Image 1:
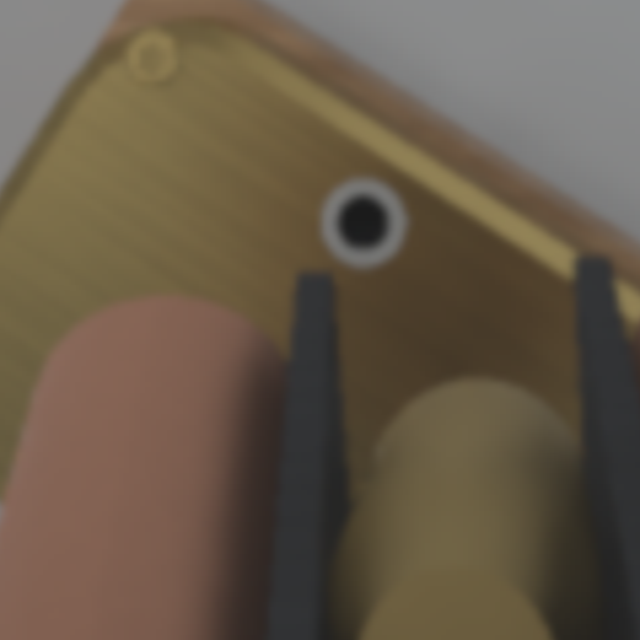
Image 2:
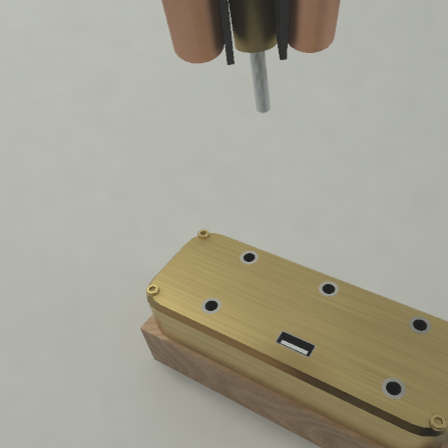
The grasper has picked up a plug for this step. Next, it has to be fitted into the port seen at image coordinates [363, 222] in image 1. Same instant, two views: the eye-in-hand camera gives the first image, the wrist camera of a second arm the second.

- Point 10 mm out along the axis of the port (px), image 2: (247, 239)
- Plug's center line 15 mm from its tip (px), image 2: (257, 56)

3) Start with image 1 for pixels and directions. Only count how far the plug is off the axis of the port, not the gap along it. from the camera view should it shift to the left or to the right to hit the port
to the left

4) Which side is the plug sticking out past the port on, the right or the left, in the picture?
right
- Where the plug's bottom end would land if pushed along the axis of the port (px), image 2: (272, 263)
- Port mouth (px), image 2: (249, 257)
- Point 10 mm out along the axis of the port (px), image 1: (360, 237)

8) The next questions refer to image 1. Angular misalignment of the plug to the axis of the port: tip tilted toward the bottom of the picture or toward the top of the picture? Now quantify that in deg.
2 degrees down

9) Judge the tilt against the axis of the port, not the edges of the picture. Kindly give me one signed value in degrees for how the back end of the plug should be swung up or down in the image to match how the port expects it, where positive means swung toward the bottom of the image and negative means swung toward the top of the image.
+2°

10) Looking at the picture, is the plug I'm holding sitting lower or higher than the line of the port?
lower

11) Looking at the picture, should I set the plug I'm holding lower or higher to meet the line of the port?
higher
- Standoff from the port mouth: 64.1 mm
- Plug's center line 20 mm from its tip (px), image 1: (478, 506)

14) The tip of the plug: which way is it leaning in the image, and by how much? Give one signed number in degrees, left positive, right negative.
-3°

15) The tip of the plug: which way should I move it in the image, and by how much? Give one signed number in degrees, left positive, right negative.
3°
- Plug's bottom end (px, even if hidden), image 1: (487, 430)
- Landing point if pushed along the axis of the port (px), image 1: (464, 268)
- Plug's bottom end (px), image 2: (263, 110)

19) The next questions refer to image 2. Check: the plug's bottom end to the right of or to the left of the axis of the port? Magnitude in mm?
8.6 mm right

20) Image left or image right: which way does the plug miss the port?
Image right
